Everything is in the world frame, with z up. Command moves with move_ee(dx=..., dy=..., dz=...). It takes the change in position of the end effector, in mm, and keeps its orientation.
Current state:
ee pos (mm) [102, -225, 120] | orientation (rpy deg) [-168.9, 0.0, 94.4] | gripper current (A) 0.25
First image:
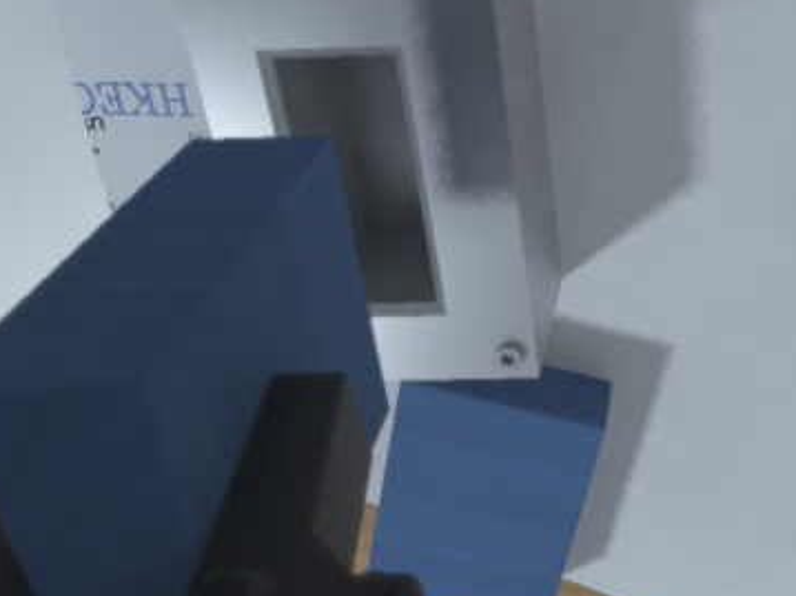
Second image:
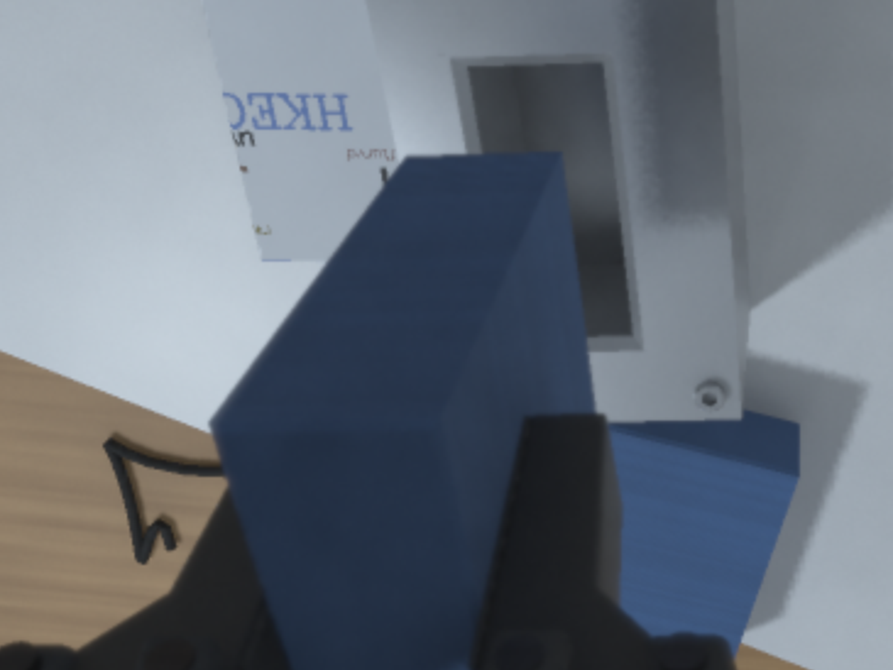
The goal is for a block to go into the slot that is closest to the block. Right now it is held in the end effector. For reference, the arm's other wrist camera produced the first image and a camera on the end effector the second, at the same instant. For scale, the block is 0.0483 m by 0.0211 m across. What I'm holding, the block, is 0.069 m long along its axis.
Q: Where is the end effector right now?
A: [102, -225, 120]

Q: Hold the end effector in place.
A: move_ee(dx=0, dy=0, dz=0)
